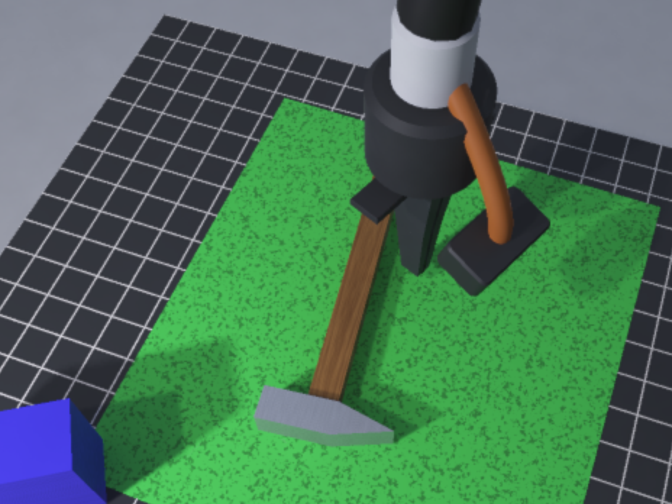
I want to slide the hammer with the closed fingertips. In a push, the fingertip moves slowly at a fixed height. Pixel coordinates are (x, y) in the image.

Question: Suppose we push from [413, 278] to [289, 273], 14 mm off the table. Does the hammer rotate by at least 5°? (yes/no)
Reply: yes

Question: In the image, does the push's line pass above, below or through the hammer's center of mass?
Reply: Above it

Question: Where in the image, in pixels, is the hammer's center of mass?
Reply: [321, 395]

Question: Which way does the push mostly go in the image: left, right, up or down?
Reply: left
